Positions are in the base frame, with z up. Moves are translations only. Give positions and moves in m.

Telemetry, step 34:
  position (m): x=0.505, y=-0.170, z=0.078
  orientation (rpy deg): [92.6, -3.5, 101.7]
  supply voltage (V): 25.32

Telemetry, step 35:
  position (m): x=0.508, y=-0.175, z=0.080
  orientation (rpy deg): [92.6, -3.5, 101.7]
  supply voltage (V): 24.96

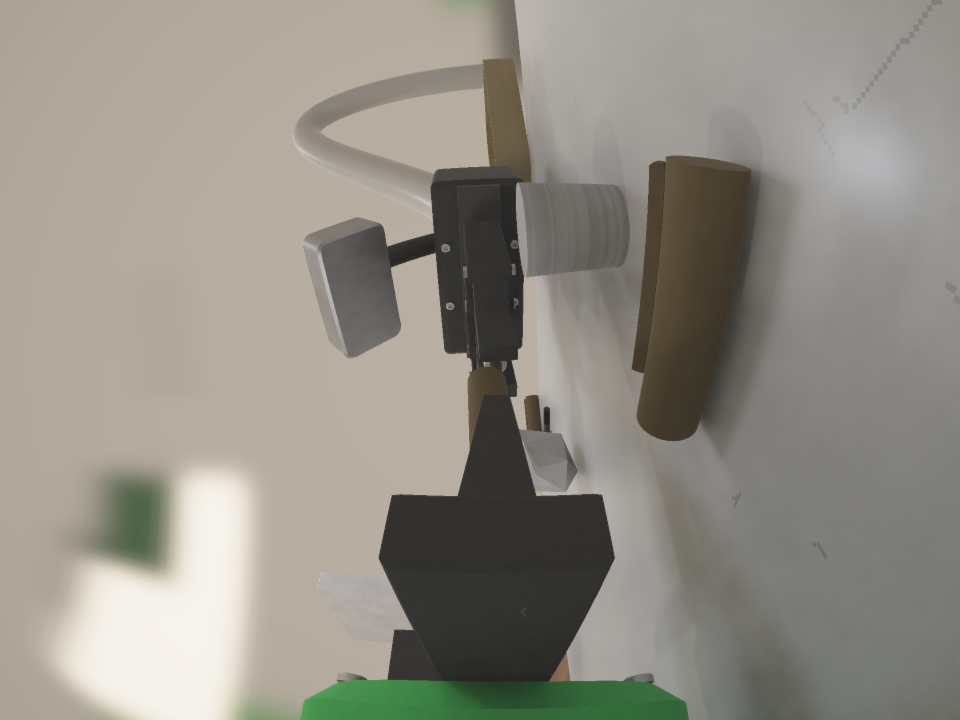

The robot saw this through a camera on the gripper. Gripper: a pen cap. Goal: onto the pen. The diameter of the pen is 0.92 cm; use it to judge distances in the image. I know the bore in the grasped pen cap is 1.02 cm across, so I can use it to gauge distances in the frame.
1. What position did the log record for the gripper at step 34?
x=0.505, y=-0.170, z=0.078
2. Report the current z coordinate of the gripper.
0.080
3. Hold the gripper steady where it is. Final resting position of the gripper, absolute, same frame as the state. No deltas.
x=0.508, y=-0.175, z=0.080
